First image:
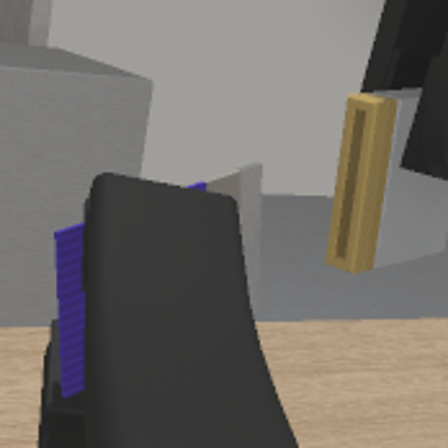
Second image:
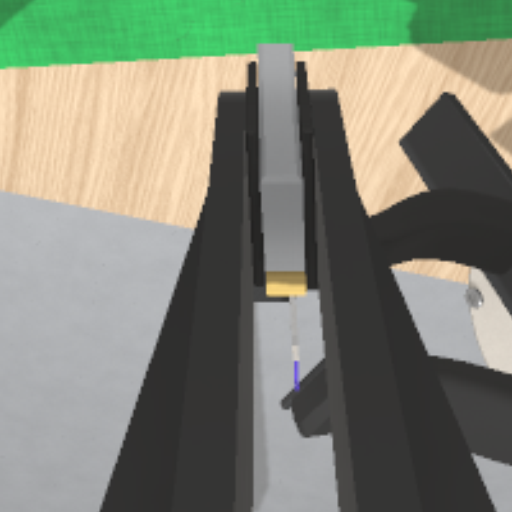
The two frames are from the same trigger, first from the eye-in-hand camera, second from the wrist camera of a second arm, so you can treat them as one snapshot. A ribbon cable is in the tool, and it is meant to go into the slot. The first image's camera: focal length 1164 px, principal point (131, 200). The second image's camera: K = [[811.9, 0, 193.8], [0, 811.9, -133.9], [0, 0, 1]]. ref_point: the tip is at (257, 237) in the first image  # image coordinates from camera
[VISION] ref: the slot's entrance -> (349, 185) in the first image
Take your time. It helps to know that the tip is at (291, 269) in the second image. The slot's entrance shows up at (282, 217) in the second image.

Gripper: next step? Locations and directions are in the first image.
Swing the ribbon cable's back end 7.6 degrees toward the top of the picture and 3.0 degrees nearer to the camera, pivoting on its tip. Move the ribbon cable 5 mm toward the top of the picture and 1 mm nearer to the camera. Then push it straight in.

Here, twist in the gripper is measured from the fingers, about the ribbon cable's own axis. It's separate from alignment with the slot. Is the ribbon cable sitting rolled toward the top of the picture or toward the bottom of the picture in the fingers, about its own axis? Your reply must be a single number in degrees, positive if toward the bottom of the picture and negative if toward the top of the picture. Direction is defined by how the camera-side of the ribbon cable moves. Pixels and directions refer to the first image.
-22.1

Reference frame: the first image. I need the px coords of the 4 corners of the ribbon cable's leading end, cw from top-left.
(256, 161), (262, 163), (258, 310), (253, 308)

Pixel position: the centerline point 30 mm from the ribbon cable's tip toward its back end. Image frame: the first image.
(80, 309)

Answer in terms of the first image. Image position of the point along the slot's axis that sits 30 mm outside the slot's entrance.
(199, 210)

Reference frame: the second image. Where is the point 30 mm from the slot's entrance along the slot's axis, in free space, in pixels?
(287, 333)

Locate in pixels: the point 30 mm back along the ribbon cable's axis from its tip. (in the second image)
(294, 345)

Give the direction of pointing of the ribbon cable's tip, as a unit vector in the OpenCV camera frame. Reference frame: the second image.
[-0.09, -0.79, -0.61]

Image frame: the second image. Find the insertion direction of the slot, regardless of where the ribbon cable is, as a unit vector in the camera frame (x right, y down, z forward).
[-0.08, -0.87, -0.49]

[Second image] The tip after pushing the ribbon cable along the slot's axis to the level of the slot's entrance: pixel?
(288, 191)

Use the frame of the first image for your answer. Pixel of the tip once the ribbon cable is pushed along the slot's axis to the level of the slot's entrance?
(350, 219)
